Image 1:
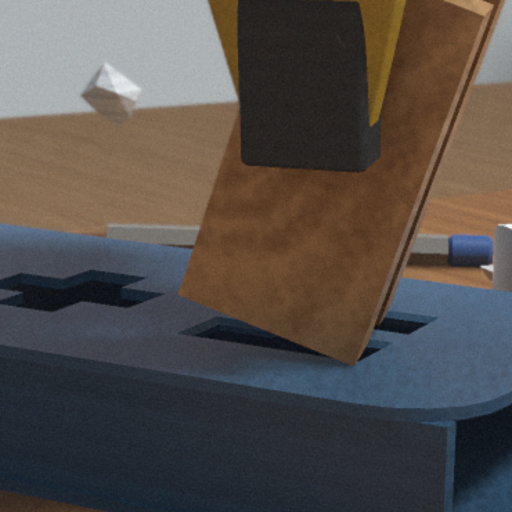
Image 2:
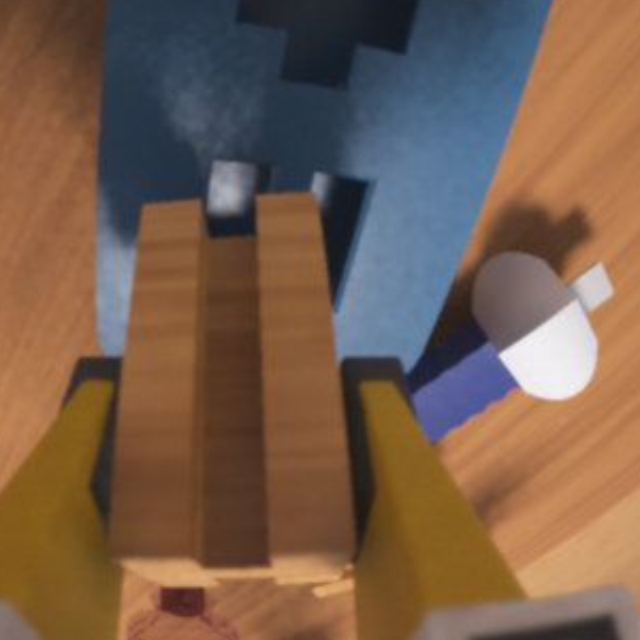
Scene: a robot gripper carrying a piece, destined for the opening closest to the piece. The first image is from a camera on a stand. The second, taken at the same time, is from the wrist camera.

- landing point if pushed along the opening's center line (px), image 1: (288, 337)
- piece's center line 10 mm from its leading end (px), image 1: (310, 240)
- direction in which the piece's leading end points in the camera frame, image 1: [-0.33, 0.88, 0.35]
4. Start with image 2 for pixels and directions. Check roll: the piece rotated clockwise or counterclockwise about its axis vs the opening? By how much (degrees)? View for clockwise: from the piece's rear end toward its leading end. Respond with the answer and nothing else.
14 degrees counterclockwise
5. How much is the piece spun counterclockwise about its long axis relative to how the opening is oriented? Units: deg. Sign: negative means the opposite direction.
14
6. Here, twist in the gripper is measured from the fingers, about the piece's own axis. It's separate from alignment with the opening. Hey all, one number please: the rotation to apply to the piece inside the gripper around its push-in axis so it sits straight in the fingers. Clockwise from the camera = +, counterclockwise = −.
3°
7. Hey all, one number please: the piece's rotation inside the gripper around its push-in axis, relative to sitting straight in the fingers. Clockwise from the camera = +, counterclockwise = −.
-3°
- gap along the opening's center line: 6 mm
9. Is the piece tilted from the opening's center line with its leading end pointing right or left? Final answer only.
right
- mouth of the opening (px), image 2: (280, 241)
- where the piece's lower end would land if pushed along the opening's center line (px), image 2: (235, 238)
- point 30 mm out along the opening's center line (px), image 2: (306, 346)
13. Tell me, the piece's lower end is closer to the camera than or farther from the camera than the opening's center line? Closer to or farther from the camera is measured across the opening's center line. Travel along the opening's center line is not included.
closer
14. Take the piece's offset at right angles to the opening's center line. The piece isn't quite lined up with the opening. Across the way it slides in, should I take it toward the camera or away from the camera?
away
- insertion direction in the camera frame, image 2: [-0.10, -0.66, 0.74]
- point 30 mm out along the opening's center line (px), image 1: (316, 129)
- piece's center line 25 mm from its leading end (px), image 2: (238, 382)
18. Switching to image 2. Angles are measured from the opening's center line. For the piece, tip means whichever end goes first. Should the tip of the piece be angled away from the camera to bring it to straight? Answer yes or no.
yes
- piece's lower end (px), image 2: (236, 253)
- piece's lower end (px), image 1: (288, 300)
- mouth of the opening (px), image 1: (311, 325)
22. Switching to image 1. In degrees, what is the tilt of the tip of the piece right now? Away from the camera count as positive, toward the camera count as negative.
+9°
